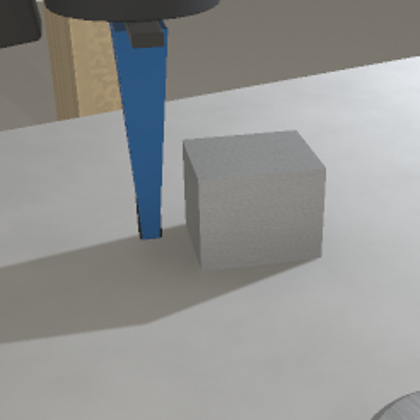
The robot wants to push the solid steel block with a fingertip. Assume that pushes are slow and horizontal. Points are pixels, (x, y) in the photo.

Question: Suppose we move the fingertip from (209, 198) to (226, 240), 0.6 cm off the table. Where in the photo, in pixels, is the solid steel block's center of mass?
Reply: (251, 197)

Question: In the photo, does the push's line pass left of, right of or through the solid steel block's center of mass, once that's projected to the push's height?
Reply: Left of it

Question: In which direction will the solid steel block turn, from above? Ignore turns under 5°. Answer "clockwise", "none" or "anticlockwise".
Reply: anticlockwise
